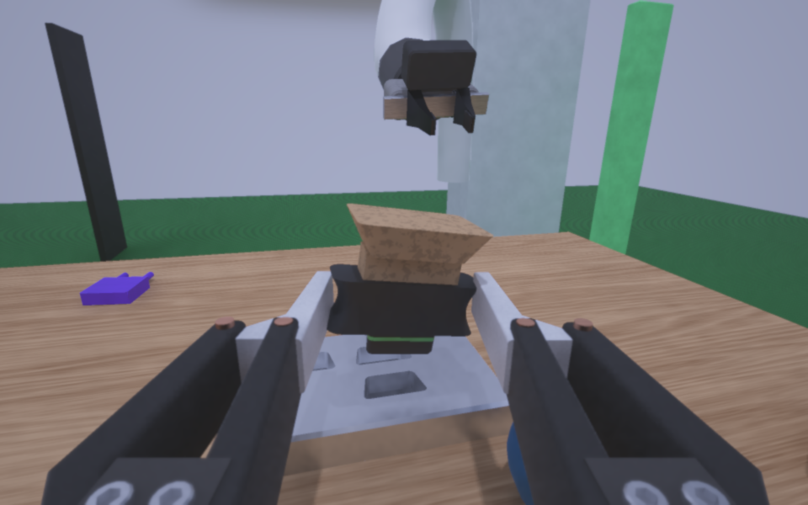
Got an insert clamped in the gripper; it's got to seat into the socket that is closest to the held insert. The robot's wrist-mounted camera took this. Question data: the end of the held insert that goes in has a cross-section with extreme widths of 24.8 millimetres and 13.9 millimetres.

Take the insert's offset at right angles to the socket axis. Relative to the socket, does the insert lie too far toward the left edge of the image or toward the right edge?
It lies too far toward the right edge.

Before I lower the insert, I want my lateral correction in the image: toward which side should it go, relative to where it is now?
The left.

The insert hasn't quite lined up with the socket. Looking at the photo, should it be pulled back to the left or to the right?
It should be pulled back to the left.

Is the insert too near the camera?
Yes

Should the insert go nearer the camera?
No

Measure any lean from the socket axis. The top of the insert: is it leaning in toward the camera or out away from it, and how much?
Out away from the camera, 2.1 degrees

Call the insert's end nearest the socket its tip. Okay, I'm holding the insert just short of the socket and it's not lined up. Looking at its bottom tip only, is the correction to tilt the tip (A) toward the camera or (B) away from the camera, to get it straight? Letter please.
B

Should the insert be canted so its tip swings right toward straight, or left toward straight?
Right

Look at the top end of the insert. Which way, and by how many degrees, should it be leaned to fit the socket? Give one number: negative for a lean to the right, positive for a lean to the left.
+8.1°
